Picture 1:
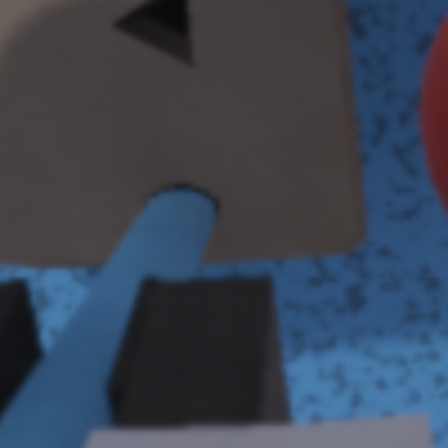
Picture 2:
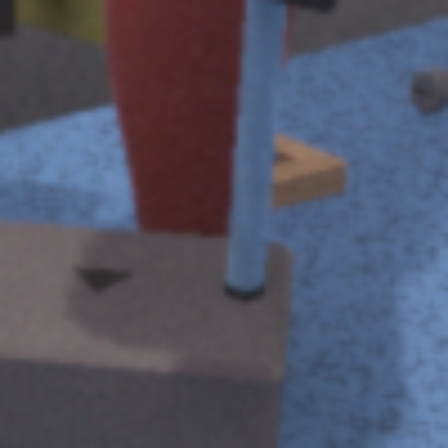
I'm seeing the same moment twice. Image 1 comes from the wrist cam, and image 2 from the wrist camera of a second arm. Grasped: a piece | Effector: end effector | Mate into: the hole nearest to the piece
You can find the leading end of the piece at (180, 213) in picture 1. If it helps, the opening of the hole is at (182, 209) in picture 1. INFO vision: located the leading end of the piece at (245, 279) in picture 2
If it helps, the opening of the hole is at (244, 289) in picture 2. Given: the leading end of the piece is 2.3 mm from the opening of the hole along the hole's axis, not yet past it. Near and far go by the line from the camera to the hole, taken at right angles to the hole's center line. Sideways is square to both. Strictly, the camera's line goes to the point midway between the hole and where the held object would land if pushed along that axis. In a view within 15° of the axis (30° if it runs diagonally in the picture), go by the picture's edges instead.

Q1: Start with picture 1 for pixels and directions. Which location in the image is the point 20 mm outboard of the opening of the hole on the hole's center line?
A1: (162, 245)
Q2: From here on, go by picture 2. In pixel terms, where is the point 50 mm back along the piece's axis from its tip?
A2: (264, 34)
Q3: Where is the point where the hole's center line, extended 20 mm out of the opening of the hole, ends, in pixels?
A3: (251, 197)
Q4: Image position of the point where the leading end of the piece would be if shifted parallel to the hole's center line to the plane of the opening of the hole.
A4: (244, 289)
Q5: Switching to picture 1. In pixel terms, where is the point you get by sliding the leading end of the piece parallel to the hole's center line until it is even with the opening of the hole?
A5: (182, 209)
